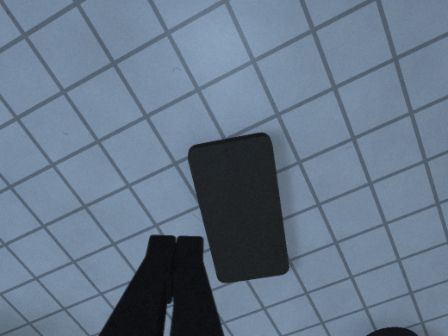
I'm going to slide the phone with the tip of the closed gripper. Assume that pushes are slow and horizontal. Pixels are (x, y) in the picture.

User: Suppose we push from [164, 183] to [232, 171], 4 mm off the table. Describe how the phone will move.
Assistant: It slides, and turns clockwise by about 25° (seen from above).
